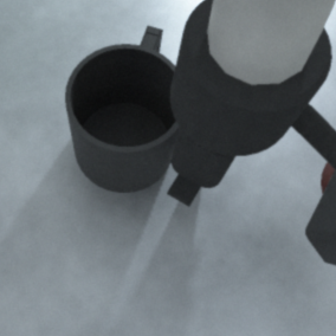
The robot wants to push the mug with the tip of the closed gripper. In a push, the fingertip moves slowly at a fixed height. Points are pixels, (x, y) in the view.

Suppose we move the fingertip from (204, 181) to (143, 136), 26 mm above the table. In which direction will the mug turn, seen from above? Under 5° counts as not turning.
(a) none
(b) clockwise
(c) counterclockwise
a
